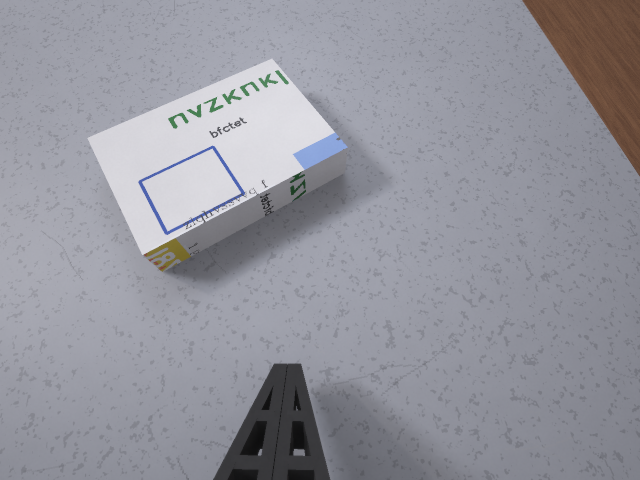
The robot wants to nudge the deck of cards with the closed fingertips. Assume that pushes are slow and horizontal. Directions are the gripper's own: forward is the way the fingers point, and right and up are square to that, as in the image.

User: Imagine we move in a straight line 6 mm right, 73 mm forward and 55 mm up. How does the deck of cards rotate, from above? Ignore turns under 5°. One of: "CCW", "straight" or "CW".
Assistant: CCW

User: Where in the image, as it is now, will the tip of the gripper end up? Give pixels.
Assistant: [311, 140]

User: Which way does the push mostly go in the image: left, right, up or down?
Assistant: up
